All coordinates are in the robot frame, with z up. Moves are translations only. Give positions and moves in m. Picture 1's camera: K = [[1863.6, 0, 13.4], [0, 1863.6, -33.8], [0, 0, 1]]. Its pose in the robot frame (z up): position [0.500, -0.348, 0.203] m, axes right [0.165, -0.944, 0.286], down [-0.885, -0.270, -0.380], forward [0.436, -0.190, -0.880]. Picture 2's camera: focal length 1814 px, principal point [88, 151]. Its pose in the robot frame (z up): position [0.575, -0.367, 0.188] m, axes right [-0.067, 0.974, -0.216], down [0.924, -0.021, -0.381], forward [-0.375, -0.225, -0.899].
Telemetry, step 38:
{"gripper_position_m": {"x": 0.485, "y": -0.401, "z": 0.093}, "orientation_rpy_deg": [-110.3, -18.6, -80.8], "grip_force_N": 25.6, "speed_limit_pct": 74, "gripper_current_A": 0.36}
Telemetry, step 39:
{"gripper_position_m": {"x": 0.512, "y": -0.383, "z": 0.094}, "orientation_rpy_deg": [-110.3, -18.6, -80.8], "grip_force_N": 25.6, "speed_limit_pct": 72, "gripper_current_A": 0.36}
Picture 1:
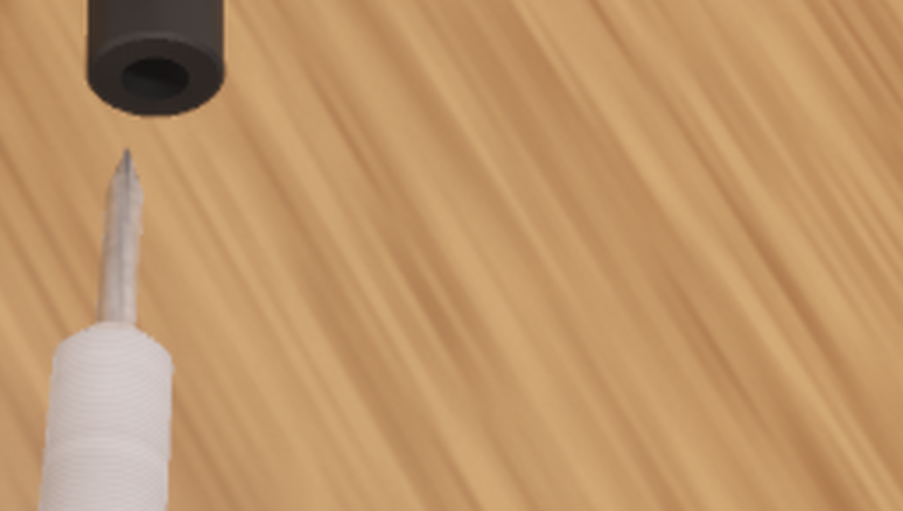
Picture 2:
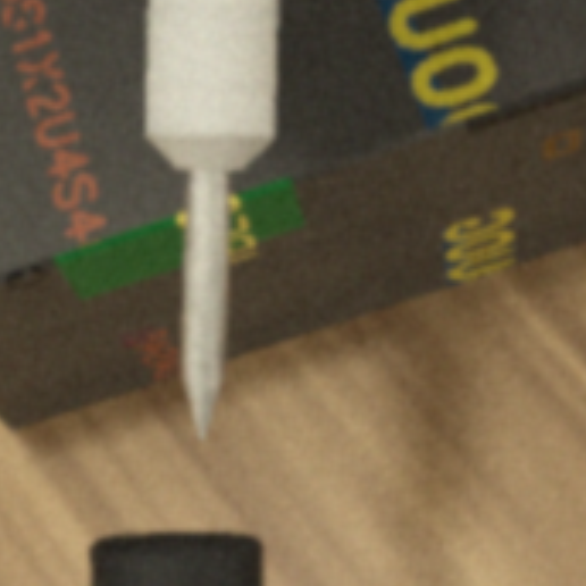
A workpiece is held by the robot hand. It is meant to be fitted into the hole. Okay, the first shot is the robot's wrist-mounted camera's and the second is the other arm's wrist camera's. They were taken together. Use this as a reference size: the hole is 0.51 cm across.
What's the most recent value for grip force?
25.6 N
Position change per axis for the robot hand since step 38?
{"x": 0.027, "y": 0.018, "z": 0.001}
